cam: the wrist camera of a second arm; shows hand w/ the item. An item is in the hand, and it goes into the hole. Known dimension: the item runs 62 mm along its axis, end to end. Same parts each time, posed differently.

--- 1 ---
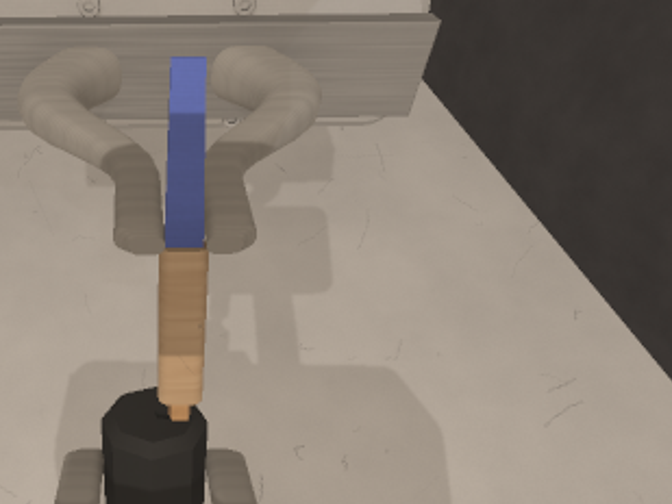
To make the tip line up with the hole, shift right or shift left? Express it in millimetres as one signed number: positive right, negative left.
-2.5
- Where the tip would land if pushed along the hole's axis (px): (179, 419)
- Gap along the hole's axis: 0.5 mm

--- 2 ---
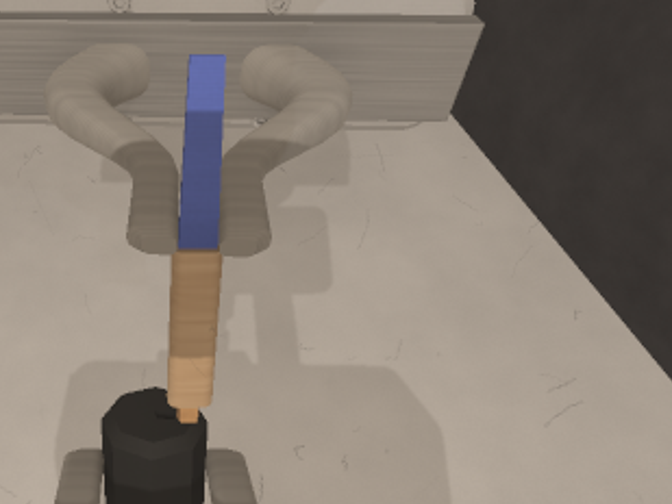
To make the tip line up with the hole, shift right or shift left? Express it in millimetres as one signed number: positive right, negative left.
-4.1
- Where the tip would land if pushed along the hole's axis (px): (188, 423)
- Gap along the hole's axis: 0.8 mm

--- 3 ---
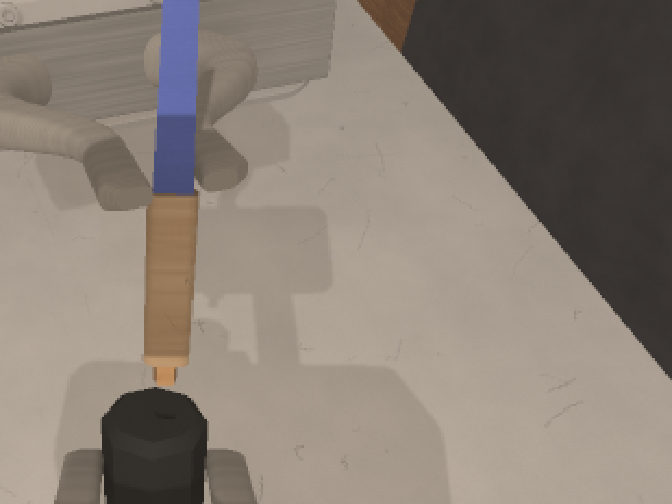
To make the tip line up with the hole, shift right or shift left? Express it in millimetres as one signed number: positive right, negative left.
0.2
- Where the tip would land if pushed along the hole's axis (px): (164, 423)
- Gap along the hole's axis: 9.0 mm

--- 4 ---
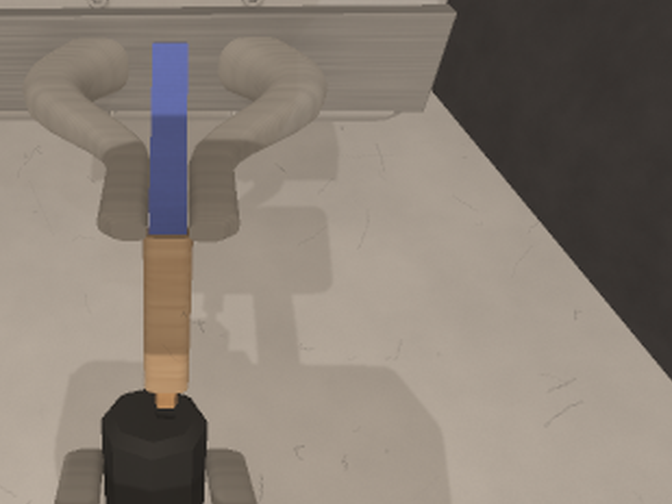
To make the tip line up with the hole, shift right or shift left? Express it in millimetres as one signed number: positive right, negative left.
0.0
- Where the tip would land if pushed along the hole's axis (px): (166, 415)
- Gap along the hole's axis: 2.2 mm

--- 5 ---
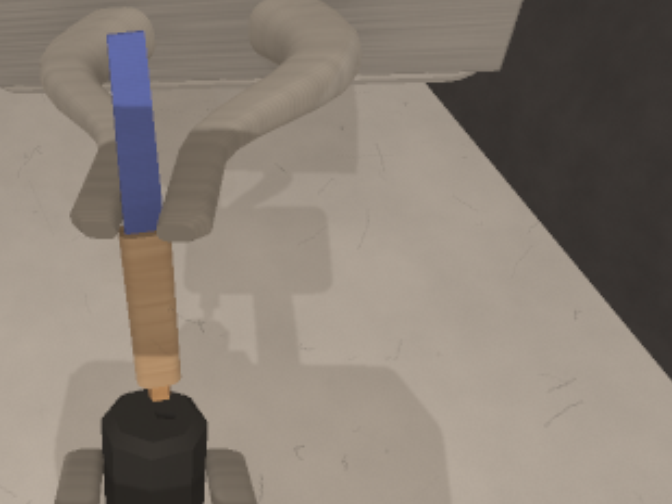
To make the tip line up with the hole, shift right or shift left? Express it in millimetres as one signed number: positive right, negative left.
1.1
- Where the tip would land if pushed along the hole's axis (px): (160, 415)
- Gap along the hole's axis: 4.2 mm

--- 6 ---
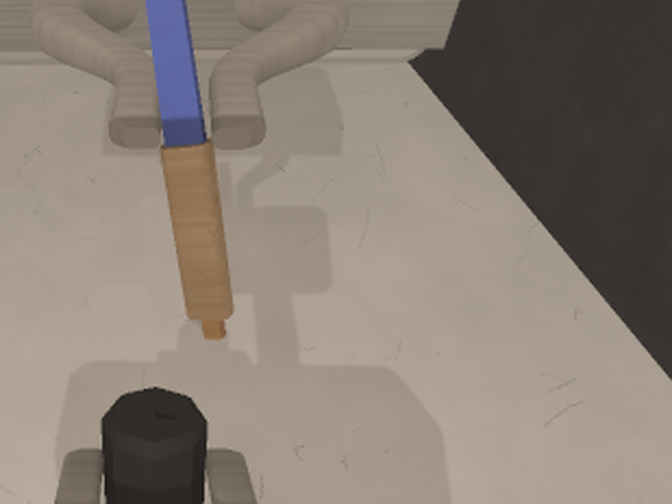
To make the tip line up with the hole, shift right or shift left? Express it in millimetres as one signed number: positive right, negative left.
-8.1
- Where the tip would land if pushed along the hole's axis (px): (209, 410)
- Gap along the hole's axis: 16.2 mm

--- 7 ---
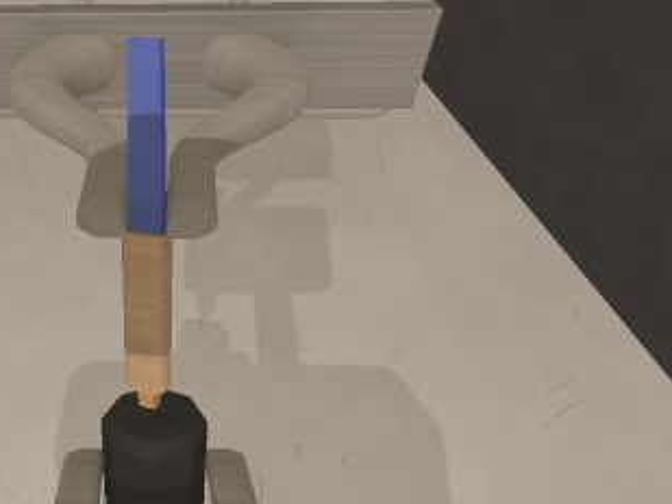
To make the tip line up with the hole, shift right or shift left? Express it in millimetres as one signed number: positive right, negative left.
3.3
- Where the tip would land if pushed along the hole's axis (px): (148, 417)
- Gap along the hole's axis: 2.9 mm
